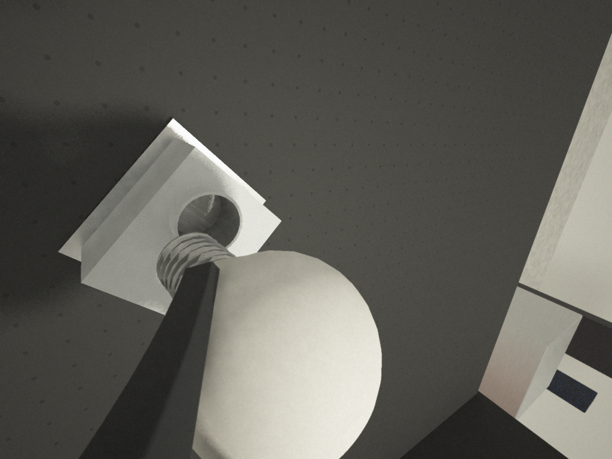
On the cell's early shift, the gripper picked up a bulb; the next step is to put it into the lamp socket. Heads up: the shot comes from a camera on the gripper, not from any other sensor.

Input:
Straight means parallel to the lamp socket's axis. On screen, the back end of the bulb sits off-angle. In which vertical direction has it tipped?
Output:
Down

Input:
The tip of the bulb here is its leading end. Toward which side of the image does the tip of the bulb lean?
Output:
Left

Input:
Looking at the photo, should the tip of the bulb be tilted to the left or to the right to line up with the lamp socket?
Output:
To the right.

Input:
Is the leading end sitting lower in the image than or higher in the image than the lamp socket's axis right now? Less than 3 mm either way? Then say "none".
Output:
Lower

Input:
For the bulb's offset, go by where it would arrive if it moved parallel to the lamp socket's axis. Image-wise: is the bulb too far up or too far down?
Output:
Too far down

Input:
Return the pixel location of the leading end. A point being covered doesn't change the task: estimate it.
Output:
(189, 261)

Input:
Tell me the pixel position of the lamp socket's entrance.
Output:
(210, 224)

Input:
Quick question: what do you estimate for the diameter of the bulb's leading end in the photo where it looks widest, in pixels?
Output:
63 px

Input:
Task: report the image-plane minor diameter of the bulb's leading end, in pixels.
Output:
49 px

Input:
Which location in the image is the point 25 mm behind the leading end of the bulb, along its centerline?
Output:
(218, 291)

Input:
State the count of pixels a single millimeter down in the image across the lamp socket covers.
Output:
2.1

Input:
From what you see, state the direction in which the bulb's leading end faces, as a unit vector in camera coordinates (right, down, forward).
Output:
[-0.66, -0.35, 0.66]

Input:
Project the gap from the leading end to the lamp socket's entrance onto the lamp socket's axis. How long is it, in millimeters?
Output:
13.2 mm

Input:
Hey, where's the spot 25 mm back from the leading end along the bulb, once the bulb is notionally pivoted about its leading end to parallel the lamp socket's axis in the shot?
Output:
(208, 292)

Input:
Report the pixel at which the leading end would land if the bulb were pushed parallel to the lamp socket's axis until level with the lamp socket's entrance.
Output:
(181, 248)
